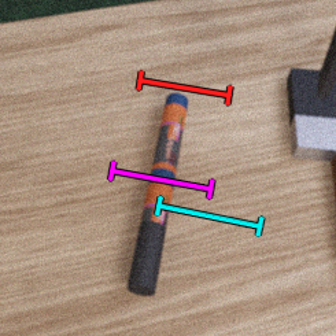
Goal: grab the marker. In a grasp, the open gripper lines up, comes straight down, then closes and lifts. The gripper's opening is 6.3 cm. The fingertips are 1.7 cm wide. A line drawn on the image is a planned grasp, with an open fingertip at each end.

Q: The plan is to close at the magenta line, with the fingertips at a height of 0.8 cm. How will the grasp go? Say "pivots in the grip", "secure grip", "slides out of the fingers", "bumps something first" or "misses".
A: secure grip
